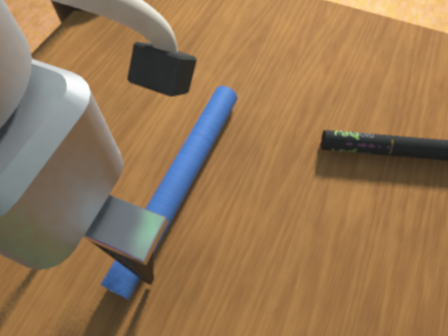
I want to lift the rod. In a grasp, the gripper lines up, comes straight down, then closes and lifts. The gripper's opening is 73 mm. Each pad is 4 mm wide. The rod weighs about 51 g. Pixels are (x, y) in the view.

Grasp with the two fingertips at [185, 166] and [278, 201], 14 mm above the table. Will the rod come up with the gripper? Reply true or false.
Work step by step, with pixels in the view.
Way in: a finger hits the rod at [182, 163].
Answer: false
